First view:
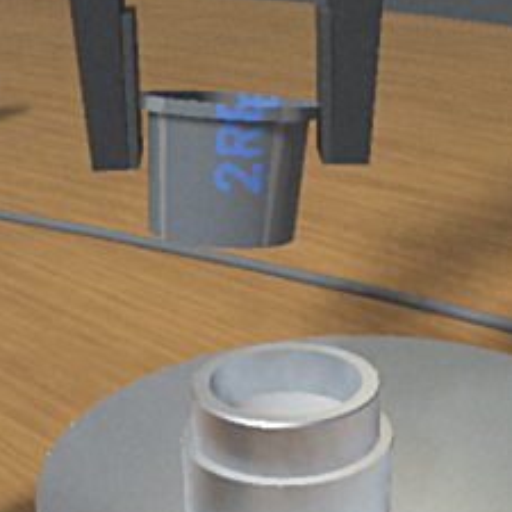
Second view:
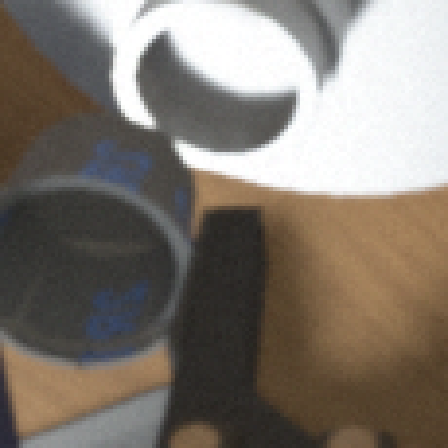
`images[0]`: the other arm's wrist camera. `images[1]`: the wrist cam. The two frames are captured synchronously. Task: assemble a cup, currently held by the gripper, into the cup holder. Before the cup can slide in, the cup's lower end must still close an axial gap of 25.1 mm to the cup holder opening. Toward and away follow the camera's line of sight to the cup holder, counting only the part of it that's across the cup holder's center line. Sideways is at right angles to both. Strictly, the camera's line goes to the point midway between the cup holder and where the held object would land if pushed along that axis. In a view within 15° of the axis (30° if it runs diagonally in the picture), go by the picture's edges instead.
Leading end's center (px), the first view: [221, 233]
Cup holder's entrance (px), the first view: [285, 380]
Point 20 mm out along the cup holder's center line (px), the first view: [283, 263]
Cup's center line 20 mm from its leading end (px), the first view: [229, 103]
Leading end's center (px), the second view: [109, 187]
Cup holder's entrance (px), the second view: [216, 89]
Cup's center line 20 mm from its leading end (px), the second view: [80, 273]
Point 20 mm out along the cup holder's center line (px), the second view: [188, 170]
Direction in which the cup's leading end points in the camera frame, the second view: [-0.09, -0.50, 0.86]
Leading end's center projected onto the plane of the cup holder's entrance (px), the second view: [153, 84]
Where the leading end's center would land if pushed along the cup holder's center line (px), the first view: [227, 380]
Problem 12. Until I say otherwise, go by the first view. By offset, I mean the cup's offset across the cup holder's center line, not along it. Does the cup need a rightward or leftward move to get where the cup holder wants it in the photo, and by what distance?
Rightward, 9.4 mm
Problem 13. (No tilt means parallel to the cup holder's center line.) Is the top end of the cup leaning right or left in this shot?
Right.
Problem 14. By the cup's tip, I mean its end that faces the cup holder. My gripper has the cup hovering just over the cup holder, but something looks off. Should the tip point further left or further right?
Further right.
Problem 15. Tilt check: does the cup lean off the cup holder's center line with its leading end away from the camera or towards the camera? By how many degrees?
Towards, 8°
